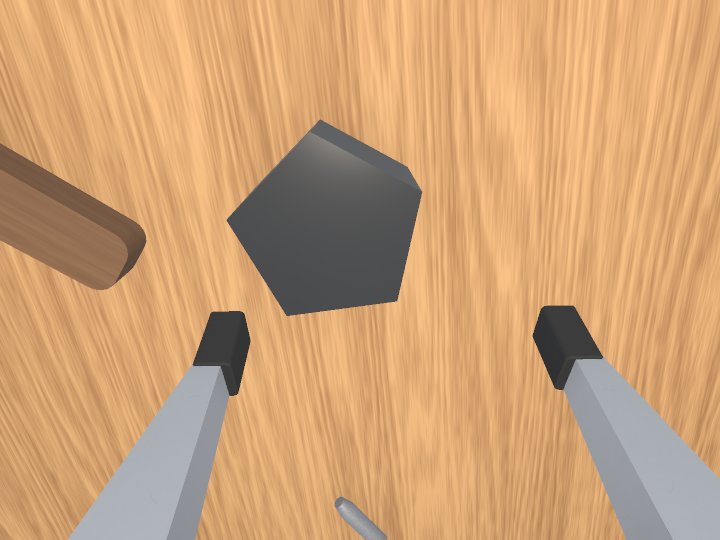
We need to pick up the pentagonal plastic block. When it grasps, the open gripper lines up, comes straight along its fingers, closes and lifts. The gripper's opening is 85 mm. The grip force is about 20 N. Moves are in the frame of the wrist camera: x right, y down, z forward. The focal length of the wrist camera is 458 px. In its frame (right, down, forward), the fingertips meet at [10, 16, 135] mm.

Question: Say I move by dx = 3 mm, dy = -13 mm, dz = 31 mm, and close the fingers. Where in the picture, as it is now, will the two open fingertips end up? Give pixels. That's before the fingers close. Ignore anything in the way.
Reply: [276, 280] and [511, 276]

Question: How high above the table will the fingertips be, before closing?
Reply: 24 mm

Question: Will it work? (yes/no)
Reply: no

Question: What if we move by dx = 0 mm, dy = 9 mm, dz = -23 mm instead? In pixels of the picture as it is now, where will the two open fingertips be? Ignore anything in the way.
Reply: [225, 374] and [571, 368]

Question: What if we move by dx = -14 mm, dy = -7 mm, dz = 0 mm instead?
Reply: [201, 304] and [490, 299]
